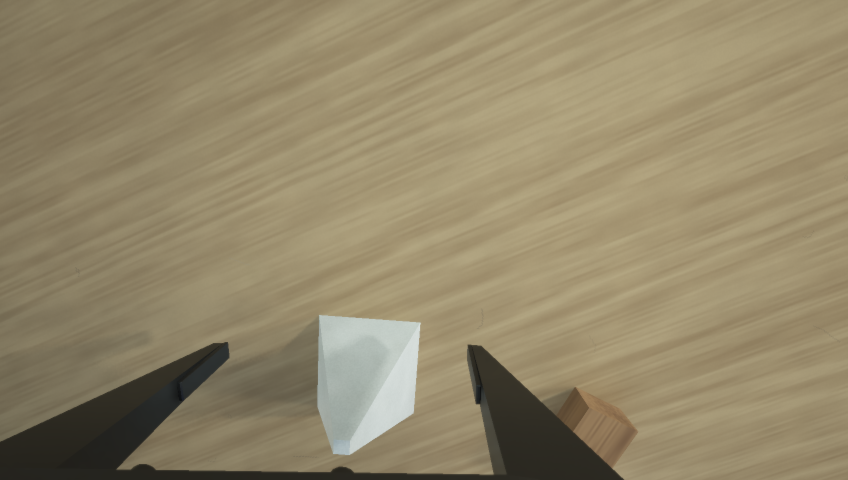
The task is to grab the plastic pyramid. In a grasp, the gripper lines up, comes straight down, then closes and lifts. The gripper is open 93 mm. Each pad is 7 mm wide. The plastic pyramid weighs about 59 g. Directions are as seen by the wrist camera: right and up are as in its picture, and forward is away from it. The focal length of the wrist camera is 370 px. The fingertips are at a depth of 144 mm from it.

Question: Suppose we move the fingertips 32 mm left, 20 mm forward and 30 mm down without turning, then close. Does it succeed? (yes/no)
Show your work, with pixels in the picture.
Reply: Open fingertips: [180, 405] and [389, 407]
Their height above the table: 38 mm
Way in: clear.
The fingers overlap it by 23 mm from their tips.
Width at the pads: 23 mm
Once gripped, the pads press on it about 20° from head-on.
Weight: about 59 g
Center of mass: [361, 383], 2 mm horizontally from the middle of where it's gripped
The pads can hold that.
Answer: yes

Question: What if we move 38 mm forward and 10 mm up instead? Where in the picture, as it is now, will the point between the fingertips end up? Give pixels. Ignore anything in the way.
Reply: [363, 306]

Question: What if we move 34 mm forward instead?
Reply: [362, 329]
